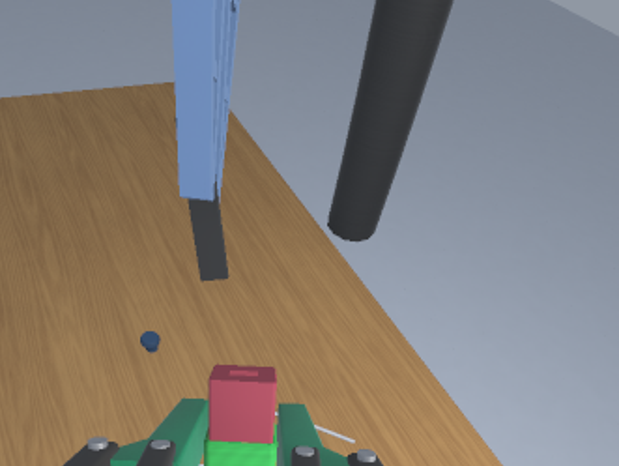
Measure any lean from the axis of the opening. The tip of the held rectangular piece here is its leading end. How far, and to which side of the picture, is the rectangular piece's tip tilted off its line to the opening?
9° to the right

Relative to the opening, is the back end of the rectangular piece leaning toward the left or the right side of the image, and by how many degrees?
Toward the left side, 9 degrees

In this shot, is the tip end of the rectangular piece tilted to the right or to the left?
It's tilted to the right.

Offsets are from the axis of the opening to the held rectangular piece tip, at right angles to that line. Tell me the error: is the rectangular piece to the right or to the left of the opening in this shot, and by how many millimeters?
To the left, 9.8 millimeters

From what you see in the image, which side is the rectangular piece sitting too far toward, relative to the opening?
The left

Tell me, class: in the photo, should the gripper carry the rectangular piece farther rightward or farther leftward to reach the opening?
It should carry it farther rightward.
